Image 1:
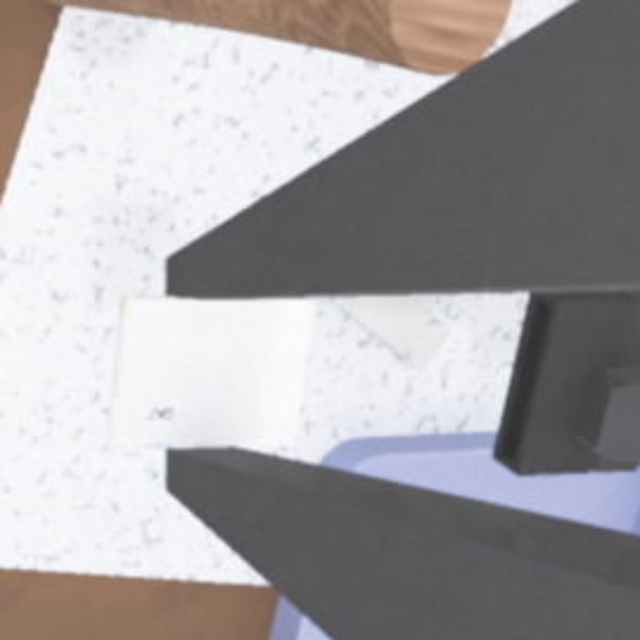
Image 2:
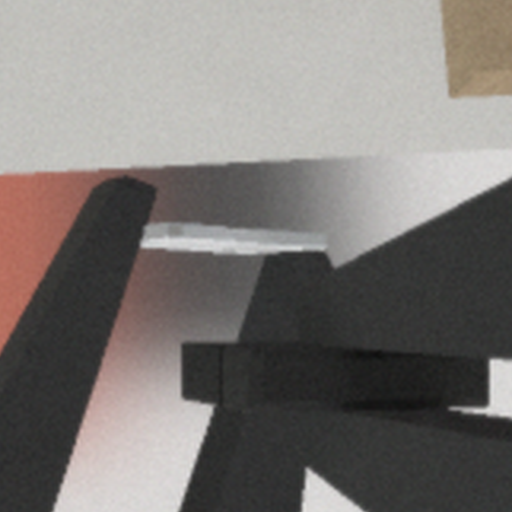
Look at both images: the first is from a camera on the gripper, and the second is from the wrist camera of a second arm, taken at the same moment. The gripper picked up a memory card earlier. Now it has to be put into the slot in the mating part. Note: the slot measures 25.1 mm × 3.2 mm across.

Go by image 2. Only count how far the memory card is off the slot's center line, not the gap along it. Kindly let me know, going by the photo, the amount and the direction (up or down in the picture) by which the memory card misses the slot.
Up, 17.5 mm

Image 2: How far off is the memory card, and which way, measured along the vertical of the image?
17.5 mm toward the top

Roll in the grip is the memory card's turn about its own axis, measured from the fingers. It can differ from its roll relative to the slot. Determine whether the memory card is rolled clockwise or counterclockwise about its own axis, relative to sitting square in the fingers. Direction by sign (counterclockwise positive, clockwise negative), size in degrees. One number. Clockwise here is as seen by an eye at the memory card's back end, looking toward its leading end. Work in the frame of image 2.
-16.1

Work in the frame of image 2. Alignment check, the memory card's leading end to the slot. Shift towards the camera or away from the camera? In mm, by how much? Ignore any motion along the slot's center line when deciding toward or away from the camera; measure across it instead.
towards, 5.0 mm

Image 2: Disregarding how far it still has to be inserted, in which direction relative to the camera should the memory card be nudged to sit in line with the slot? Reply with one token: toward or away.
toward

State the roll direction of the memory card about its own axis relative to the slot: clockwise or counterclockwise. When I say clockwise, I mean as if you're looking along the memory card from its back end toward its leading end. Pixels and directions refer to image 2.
counterclockwise
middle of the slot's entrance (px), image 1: (523, 382)
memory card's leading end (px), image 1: (302, 371)
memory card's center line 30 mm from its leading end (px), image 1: (127, 373)
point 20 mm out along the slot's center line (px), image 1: (410, 383)
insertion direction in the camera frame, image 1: [0.95, 0.01, 0.30]
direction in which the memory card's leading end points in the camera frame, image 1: [0.95, 0.01, 0.30]
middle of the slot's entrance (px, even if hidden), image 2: (291, 369)
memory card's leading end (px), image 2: (248, 235)
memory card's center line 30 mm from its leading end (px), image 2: (179, 242)
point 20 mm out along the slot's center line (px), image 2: (233, 362)
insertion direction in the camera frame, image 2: [0.28, 0.00, -0.96]
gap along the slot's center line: 27.8 mm
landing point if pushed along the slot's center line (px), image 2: (329, 227)
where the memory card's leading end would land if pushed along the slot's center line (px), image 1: (449, 369)
